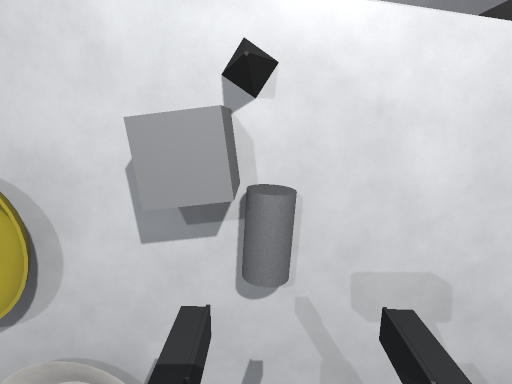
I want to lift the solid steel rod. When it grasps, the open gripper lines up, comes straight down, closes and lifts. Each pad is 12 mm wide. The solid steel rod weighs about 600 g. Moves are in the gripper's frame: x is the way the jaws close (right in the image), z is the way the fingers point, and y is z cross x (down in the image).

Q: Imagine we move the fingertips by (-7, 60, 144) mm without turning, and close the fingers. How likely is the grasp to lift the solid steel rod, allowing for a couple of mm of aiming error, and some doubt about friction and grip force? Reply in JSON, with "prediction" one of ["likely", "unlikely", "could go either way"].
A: {"prediction": "could go either way"}

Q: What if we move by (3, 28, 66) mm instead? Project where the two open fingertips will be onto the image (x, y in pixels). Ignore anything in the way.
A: (237, 288) and (336, 290)

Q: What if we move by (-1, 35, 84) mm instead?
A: (232, 284) and (321, 286)

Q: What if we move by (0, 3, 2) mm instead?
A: (212, 323) and (376, 326)

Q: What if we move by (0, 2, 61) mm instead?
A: (230, 250) and (335, 251)

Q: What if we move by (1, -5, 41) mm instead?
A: (227, 252) and (349, 253)

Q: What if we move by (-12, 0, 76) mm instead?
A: (211, 234) and (307, 235)
